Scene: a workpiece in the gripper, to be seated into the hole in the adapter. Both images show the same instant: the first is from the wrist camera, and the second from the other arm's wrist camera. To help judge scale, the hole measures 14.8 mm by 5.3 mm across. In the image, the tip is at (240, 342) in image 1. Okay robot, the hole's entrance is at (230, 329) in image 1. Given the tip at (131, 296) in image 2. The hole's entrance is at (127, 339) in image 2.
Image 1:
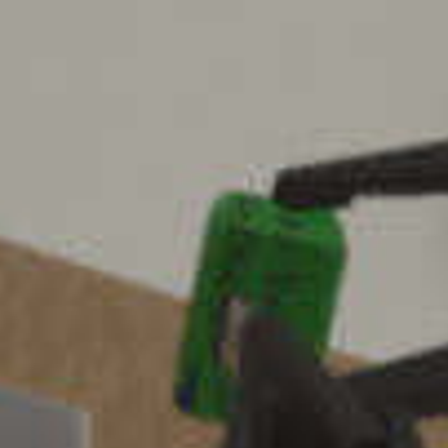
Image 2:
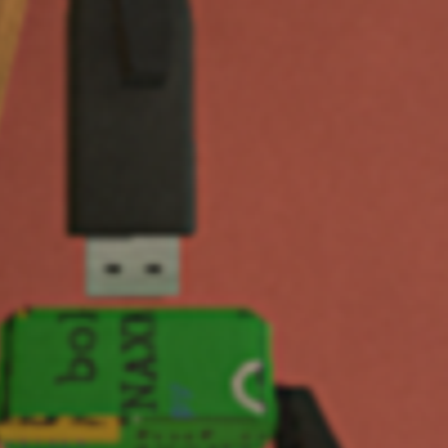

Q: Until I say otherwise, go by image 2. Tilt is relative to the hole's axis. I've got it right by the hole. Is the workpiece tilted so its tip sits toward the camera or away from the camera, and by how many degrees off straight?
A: Tip away from the camera, 22°
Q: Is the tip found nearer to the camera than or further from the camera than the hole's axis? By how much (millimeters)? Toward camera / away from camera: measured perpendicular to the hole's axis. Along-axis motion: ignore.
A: Nearer, 1.9 mm
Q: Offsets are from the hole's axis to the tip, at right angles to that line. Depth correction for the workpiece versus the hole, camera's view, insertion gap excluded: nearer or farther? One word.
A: farther
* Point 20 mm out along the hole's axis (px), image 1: (223, 377)
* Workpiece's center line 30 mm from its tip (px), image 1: (308, 431)
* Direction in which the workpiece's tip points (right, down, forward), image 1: [-0.38, -0.29, 0.88]
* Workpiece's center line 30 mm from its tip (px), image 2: (130, 100)
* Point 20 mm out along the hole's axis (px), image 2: (128, 216)
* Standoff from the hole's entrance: 6.0 mm
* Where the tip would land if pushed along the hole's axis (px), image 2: (131, 335)
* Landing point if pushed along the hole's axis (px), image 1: (241, 328)
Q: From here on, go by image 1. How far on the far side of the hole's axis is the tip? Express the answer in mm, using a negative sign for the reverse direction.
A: -0.5
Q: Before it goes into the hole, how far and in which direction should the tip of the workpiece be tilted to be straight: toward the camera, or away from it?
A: 2° away from the camera
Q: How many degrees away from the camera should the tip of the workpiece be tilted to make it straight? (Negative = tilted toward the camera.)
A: 2°
